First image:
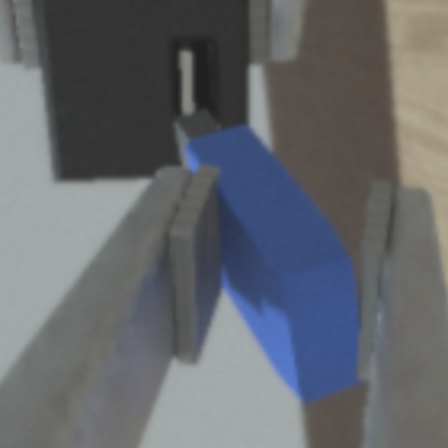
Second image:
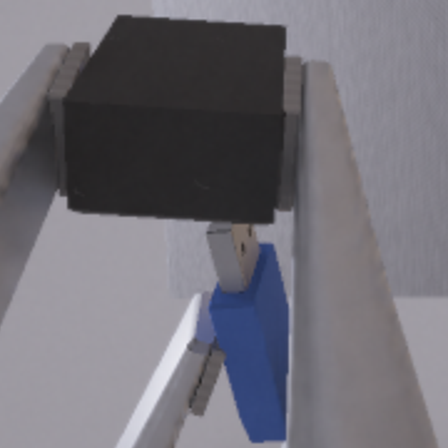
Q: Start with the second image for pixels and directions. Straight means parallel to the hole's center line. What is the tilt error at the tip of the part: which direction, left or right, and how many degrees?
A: Left, 14.9°
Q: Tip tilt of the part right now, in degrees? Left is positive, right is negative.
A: +14.9°
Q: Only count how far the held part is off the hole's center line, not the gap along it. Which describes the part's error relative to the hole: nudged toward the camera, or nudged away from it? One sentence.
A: It's nudged away from the camera.
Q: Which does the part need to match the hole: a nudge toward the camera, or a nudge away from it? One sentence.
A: It needs a nudge toward the camera.
